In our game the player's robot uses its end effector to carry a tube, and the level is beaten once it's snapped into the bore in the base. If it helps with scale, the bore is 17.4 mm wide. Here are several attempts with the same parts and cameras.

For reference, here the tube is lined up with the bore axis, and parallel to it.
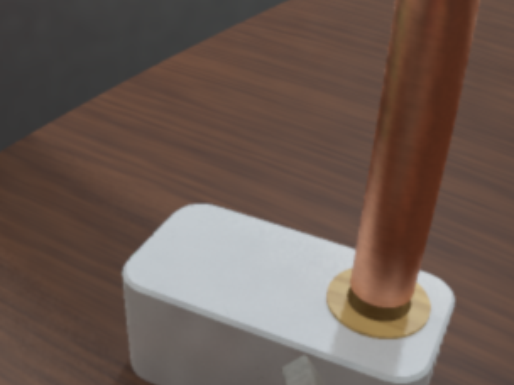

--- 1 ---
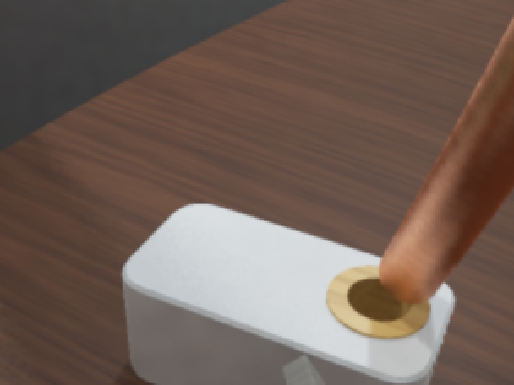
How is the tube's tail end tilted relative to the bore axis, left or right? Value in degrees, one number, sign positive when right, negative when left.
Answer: 10.7
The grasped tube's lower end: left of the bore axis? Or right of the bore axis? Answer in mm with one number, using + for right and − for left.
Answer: 6.3
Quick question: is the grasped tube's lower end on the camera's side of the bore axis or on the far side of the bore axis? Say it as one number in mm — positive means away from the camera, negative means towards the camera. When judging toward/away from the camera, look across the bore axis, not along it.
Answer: 4.5
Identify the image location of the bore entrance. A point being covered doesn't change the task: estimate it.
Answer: (379, 299)
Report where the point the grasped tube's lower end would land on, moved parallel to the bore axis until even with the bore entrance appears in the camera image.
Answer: (404, 293)

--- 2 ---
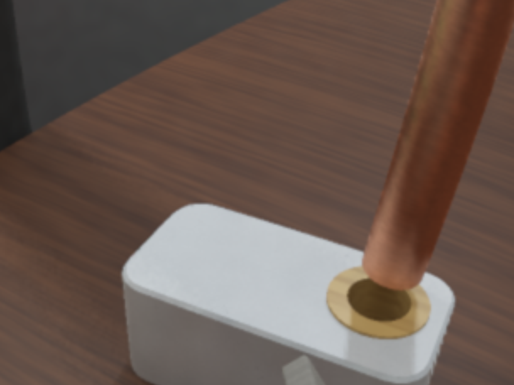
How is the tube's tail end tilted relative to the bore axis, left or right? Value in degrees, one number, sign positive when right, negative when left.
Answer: 5.2
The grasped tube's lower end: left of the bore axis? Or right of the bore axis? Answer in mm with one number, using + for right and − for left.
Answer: 1.7
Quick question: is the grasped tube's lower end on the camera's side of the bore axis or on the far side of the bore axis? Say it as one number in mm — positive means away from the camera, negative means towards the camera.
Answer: 5.9
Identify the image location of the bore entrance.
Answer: (379, 299)
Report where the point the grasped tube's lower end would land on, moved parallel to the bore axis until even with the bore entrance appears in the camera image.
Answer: (388, 286)

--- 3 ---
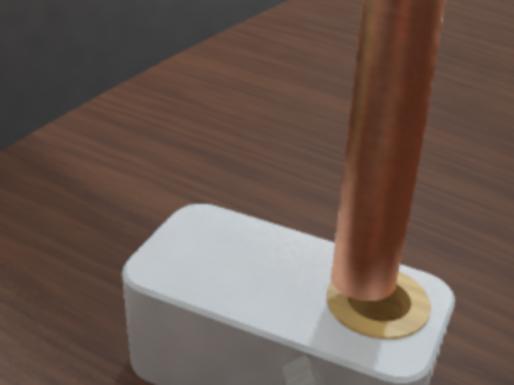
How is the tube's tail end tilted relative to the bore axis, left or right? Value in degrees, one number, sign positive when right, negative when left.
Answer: -1.4
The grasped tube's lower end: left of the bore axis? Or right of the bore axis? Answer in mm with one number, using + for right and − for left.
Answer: -5.1
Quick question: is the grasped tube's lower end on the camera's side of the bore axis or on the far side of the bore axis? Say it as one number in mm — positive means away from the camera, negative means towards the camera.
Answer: -2.1
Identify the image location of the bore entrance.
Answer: (379, 299)
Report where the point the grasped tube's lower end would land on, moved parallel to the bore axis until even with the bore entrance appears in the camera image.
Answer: (359, 300)

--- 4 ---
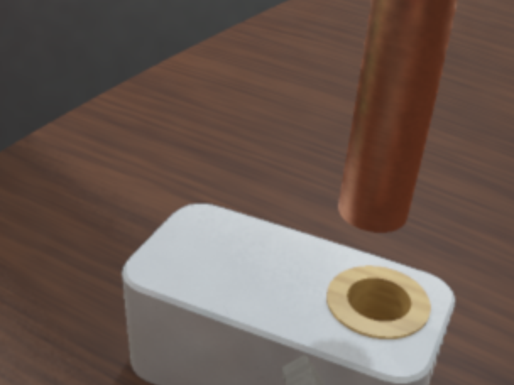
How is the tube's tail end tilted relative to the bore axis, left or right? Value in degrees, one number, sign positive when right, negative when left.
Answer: 1.4
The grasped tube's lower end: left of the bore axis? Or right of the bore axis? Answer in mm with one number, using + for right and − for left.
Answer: -5.9
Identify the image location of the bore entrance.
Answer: (379, 299)
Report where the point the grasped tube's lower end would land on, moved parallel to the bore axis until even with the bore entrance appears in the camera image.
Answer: (357, 295)
